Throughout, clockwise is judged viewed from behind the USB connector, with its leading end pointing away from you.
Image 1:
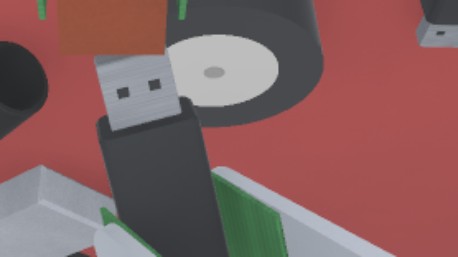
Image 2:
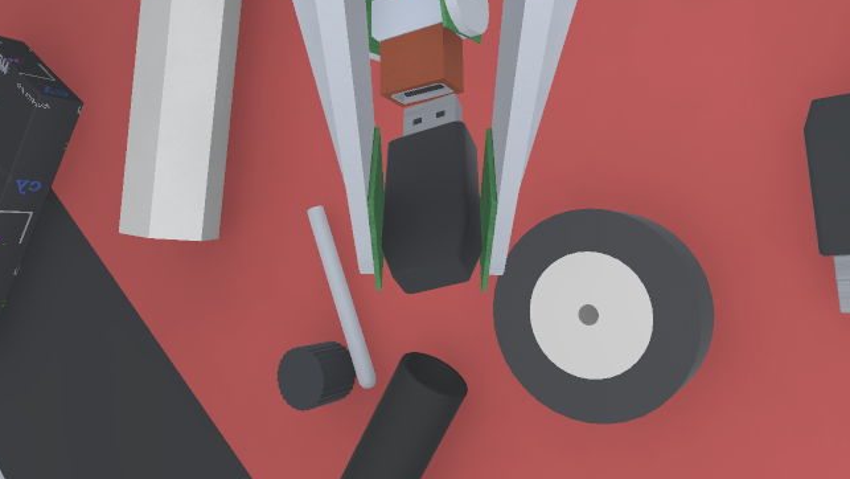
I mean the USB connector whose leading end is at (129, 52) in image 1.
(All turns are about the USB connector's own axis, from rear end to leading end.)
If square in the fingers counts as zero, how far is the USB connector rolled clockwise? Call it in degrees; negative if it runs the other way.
-23
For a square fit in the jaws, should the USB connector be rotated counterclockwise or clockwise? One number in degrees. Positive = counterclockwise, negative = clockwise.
-23
